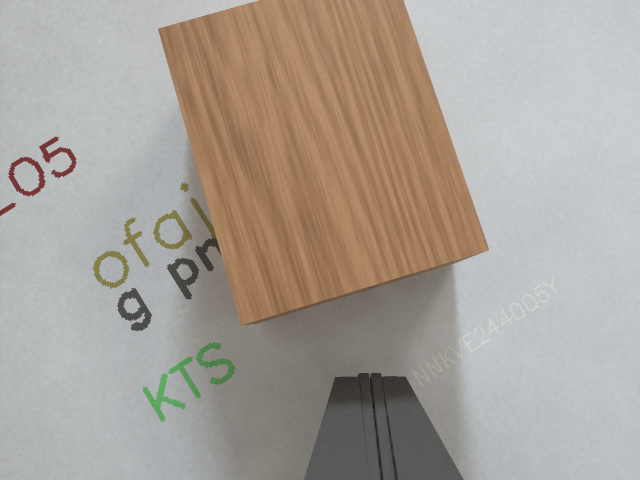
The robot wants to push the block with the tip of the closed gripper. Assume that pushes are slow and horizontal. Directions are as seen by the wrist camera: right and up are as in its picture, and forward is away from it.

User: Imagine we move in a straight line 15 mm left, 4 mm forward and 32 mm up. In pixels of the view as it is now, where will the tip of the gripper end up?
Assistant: (297, 238)

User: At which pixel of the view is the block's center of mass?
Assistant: (319, 157)

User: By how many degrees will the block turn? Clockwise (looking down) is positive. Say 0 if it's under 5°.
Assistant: 17

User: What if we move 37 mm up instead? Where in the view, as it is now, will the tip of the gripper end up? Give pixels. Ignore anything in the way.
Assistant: (368, 211)

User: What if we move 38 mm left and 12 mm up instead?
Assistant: (180, 336)
